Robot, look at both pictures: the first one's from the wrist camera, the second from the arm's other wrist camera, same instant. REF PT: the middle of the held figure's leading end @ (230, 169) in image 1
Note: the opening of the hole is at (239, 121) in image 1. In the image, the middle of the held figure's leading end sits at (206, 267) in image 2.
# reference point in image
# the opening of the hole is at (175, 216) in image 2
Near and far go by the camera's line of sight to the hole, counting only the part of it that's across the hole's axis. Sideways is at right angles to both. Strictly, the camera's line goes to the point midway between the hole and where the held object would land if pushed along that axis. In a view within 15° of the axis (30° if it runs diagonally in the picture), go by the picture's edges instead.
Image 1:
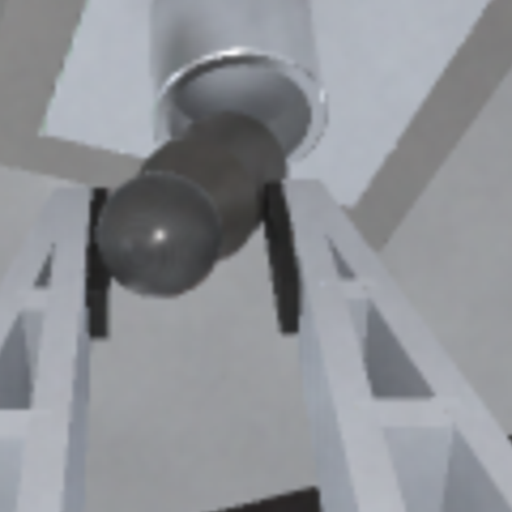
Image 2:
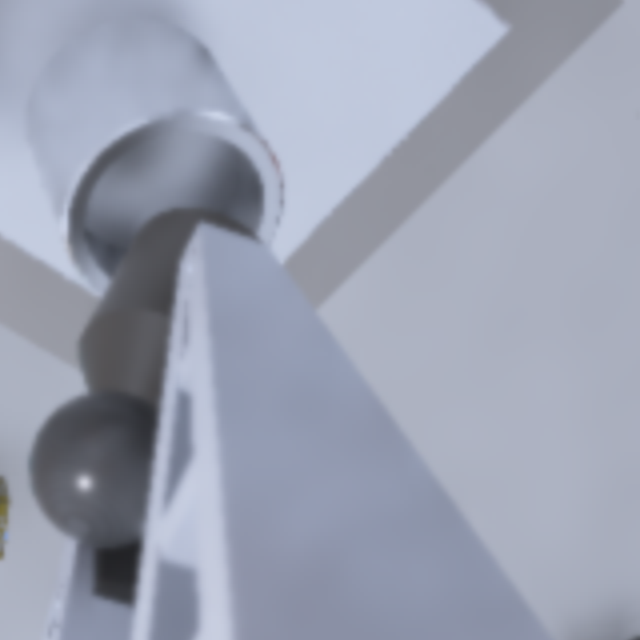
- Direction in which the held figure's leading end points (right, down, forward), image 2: [0.36, -0.70, 0.62]
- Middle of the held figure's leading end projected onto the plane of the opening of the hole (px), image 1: (227, 135)
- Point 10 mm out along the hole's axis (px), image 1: (244, 176)
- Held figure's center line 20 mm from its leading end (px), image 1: (180, 215)
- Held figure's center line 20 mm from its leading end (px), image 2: (135, 410)

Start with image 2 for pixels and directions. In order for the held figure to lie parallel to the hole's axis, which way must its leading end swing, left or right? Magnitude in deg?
34° left
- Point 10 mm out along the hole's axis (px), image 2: (201, 270)

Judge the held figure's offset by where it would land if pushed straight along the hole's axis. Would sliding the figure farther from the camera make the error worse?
Yes
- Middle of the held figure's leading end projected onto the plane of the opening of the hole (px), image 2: (190, 233)

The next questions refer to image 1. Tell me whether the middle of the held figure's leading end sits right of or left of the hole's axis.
Left

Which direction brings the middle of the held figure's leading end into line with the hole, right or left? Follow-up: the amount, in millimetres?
2 mm right
